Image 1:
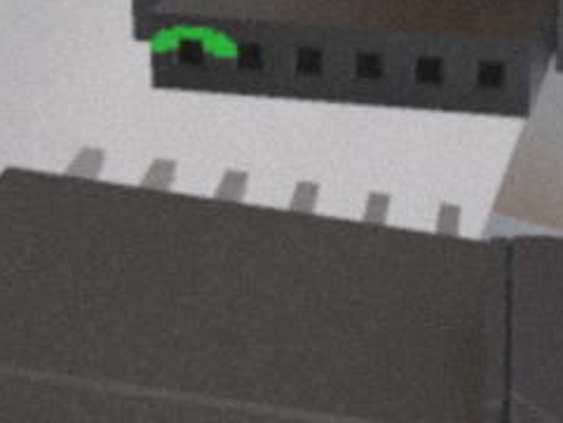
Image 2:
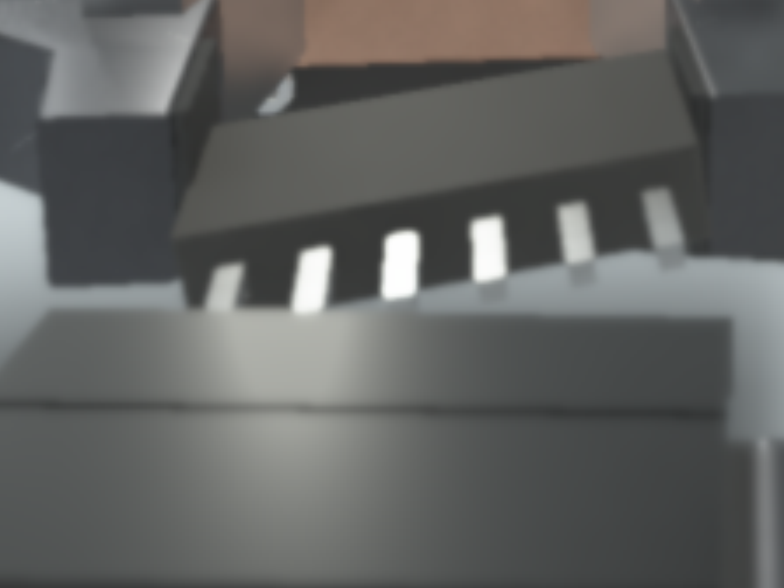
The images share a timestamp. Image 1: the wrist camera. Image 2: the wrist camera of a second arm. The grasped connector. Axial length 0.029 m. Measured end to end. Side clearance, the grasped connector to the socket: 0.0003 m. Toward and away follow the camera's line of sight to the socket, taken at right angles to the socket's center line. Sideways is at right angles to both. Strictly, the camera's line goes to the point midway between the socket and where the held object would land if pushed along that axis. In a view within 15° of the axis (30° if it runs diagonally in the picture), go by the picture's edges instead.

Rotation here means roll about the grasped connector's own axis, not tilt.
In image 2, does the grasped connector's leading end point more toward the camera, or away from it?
Toward
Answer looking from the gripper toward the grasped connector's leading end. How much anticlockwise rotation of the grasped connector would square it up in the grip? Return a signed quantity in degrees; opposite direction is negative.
+8
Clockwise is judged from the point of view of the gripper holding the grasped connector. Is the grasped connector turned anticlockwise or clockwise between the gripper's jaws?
Clockwise
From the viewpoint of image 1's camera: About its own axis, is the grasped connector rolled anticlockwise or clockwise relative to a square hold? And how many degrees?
8° clockwise
